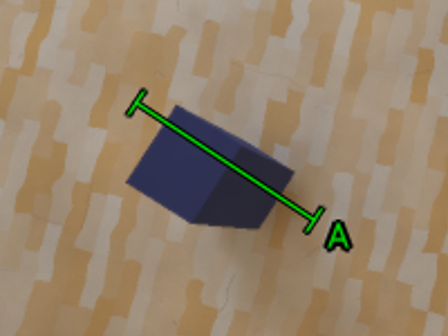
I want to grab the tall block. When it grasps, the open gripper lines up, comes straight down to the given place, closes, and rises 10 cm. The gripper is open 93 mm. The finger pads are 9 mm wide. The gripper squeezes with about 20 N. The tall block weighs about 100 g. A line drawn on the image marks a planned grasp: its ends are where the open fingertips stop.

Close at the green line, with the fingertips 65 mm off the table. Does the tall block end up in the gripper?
Yes.
